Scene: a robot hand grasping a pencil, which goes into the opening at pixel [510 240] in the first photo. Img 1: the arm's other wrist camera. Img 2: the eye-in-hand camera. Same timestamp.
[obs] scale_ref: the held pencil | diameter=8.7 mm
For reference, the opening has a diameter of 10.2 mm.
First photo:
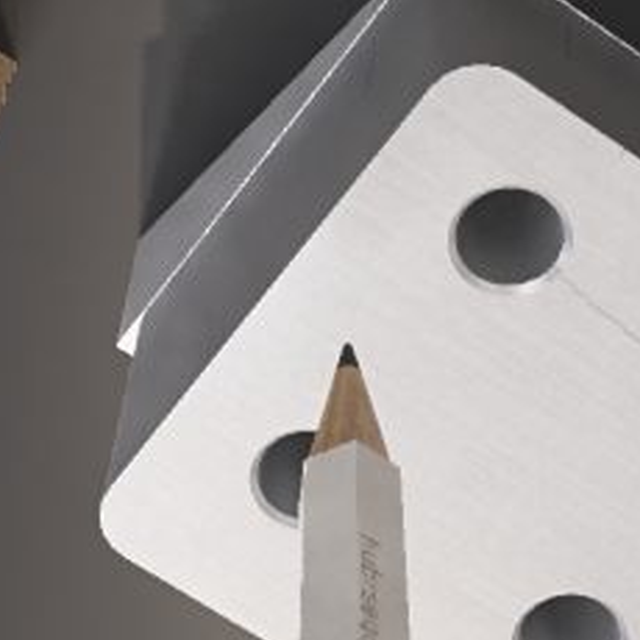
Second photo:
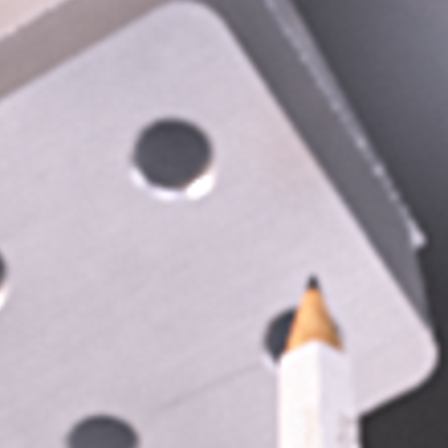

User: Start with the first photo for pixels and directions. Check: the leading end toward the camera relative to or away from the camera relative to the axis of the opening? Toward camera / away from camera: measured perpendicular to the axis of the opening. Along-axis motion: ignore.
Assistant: Away
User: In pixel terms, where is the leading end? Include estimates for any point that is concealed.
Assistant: [347, 347]
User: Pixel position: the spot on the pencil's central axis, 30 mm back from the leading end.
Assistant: [350, 568]
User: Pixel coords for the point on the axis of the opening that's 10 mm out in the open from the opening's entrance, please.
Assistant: [519, 295]
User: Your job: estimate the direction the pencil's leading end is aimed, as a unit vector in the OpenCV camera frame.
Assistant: [0.00, -0.33, 0.95]
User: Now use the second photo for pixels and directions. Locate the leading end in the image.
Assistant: [312, 277]
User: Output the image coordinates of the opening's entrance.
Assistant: [302, 344]
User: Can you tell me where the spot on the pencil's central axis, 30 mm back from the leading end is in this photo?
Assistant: [318, 432]
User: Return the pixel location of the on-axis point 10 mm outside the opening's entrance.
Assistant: [304, 388]
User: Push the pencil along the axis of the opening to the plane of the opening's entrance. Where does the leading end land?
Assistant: [310, 238]
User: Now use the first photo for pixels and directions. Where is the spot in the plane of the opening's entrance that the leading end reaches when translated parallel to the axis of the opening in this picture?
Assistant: [348, 291]
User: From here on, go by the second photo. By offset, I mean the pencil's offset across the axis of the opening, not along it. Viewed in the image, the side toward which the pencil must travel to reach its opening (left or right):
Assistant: Left
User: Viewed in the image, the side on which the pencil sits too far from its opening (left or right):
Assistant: Right
